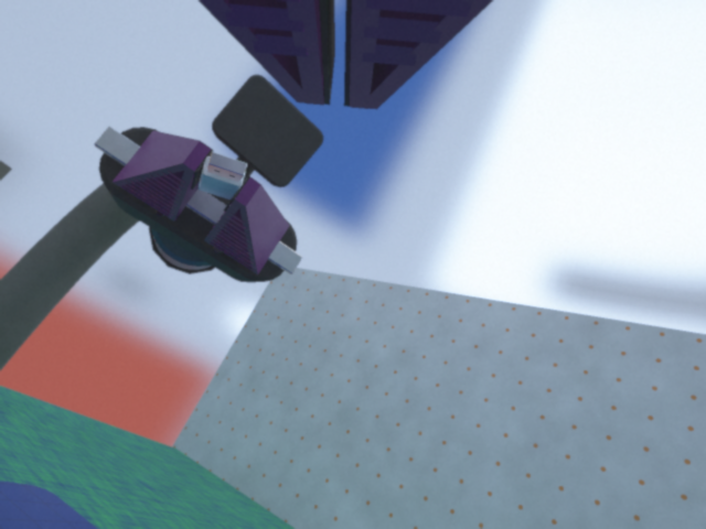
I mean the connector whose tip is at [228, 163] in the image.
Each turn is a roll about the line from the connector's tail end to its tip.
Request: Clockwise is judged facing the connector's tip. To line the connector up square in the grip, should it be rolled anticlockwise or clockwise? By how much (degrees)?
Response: clockwise, 18 degrees
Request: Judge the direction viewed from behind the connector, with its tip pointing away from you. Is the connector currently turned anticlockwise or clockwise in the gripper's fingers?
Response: clockwise
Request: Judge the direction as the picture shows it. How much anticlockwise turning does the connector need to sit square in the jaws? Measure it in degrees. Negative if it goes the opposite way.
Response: -18
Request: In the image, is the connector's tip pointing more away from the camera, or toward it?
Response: toward
